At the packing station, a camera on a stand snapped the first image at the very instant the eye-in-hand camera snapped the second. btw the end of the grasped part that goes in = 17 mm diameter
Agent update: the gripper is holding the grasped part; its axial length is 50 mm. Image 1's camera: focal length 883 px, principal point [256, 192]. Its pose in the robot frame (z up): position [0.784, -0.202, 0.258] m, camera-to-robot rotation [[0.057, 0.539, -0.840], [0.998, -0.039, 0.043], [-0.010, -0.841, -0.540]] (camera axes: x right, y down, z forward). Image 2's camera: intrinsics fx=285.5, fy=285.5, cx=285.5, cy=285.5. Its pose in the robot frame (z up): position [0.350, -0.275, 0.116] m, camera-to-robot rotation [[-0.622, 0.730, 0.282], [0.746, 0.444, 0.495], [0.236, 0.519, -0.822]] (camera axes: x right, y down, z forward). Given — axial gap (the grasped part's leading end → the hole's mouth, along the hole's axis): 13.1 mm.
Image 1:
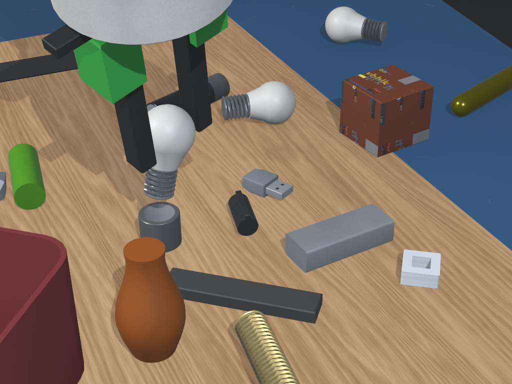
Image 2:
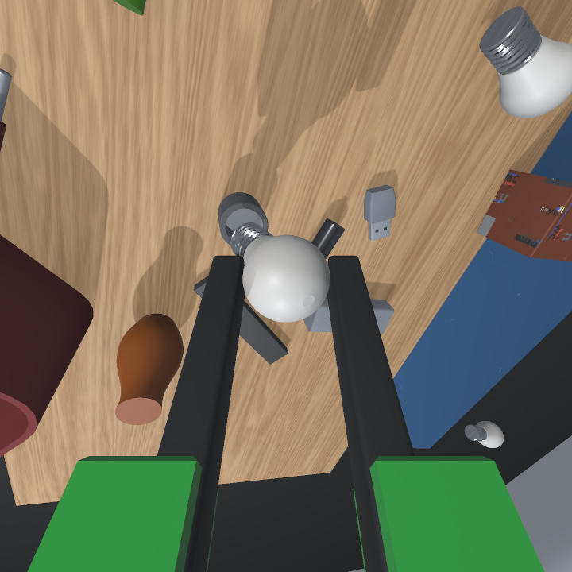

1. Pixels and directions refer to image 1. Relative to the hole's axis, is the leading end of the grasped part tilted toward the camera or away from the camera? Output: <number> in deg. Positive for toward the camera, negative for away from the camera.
7.4
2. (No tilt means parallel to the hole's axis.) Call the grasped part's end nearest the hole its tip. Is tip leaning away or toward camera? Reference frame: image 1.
toward
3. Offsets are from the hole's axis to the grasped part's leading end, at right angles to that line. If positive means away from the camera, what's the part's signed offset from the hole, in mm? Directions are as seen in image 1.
-0.9 mm
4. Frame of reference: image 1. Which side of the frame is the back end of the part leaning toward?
Right
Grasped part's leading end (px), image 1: [158, 193]
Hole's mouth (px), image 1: [159, 212]
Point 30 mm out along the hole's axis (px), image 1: [155, 166]
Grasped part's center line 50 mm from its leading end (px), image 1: [171, 106]
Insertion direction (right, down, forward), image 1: [0.01, 0.84, 0.54]
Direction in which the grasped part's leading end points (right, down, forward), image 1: [-0.17, 0.90, 0.40]
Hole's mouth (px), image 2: [244, 227]
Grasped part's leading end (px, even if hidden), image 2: [248, 240]
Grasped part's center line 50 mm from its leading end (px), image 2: [308, 300]
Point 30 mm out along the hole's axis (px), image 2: [253, 254]
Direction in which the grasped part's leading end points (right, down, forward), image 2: [-0.46, -0.48, 0.74]
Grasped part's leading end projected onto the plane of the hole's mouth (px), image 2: [244, 229]
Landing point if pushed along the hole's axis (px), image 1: [160, 213]
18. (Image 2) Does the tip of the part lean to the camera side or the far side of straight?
It leans to the camera side, by 3.9°.
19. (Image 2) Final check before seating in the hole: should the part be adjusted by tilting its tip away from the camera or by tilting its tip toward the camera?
It should be adjusted by tilting its tip 3.9° away from the camera.
